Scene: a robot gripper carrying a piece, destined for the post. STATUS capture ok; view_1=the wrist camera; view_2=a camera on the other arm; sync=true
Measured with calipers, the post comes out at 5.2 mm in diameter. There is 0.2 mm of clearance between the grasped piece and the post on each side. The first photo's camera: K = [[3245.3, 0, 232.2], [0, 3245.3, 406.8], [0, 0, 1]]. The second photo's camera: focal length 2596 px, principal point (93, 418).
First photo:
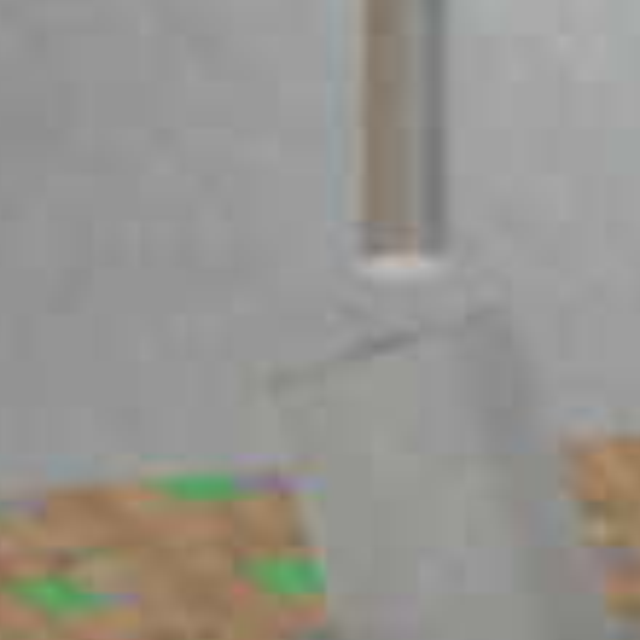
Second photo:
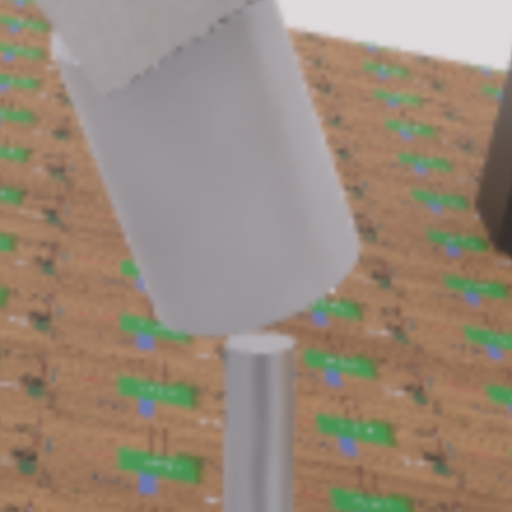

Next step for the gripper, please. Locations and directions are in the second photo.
Swing the piece's back end 18° to the right and 13° away from the viewer, pivoting on its leading end. Shift the piece 1.4 mm toward the viewer. Then guide it straight on.
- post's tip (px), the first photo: (406, 266)
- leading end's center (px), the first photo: (385, 342)
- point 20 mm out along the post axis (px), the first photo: (408, 595)
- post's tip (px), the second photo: (260, 342)
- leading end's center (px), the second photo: (257, 277)
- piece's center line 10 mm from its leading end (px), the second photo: (214, 161)
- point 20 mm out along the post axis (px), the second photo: (262, 73)
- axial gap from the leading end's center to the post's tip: 4.5 mm
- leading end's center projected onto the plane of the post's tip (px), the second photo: (257, 336)
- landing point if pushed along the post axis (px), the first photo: (384, 269)
